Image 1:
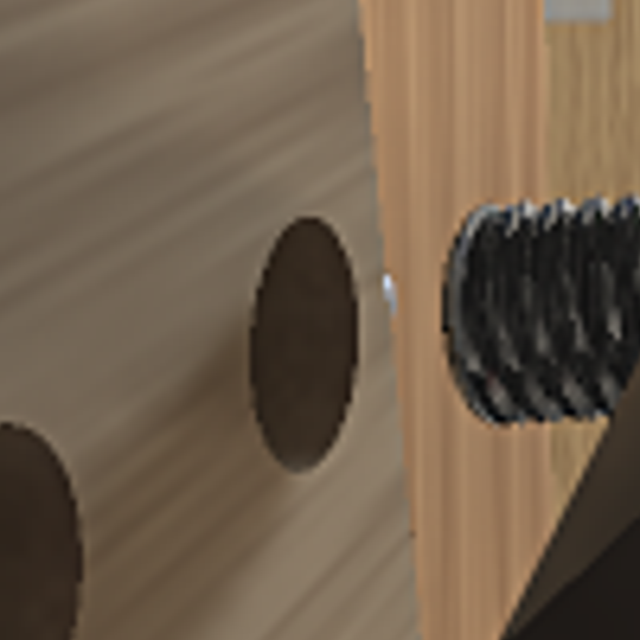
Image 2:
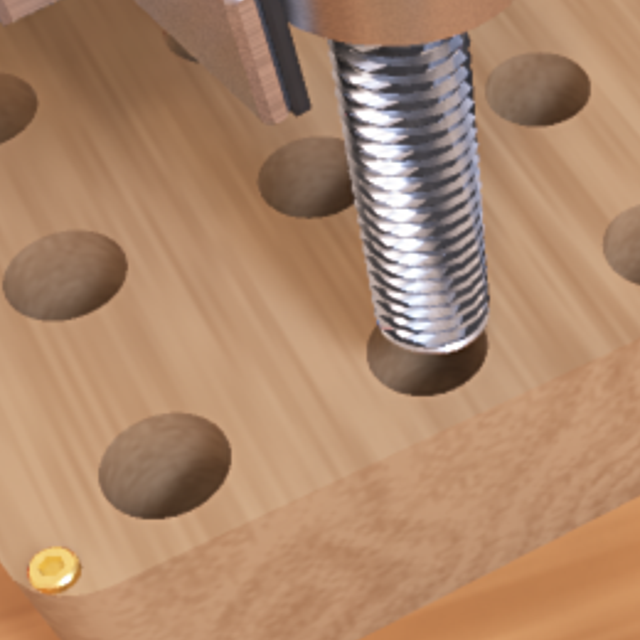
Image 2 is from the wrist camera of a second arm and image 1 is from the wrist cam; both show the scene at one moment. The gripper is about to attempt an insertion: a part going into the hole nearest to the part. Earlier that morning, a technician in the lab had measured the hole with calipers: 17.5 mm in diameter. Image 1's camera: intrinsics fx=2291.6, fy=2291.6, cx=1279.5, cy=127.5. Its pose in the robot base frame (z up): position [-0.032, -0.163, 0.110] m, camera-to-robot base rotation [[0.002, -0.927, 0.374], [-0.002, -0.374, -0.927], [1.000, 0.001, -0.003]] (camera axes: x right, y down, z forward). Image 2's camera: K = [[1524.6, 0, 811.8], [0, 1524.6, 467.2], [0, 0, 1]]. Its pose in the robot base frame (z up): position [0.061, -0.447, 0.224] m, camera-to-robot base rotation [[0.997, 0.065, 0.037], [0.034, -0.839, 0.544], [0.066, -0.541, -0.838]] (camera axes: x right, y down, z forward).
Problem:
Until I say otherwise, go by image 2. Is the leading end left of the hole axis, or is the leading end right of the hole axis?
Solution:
Right

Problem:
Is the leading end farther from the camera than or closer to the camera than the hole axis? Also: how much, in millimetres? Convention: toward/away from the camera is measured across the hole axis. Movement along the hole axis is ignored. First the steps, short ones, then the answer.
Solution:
Image 2: leading end at [433, 314], hole at [427, 347]
Image 1: leading end at [484, 315], hole at [307, 344]
Let g be the gap along the axis, d the offset away from image 2's camera, and s the offset to the right in image 2
s ≈ 1.9 mm
In image 2 it looks 4.3 mm out along the axis: 0.62 g + 0.79 d - 0.01 s = 4.3
In image 1 it looks 11.3 mm out along the axis: 0.92 g - 0.39 d - 0.02 s = 11.3
Solving: g = 11.0 mm, d = -3.2 mm
Answer: Closer, 3.2 mm
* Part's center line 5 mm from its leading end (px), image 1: [555, 310]
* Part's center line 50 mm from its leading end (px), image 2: [396, 17]
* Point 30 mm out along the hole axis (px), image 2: [393, 206]
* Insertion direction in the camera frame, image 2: [-0.07, 0.54, 0.84]
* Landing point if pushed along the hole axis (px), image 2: [444, 361]
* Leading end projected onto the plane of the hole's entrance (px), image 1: [327, 315]
